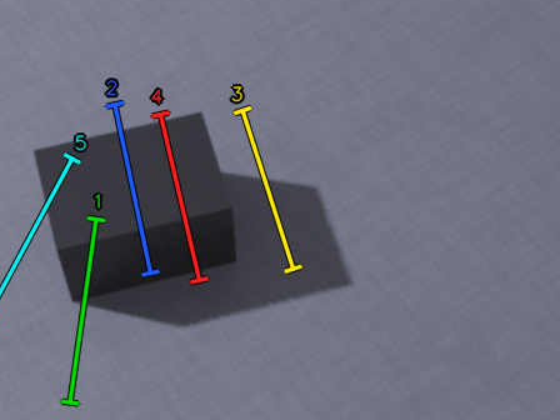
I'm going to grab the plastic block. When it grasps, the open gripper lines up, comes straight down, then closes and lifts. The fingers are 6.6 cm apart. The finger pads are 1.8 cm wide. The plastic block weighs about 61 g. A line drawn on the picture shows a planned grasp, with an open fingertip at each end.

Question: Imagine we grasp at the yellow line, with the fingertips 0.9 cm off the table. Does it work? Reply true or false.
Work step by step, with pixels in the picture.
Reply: Open fingertips: [242, 110] and [293, 268]
Way in: clear.
Between the pads: nothing. They close 0.7 cm to the side of it.
Answer: false
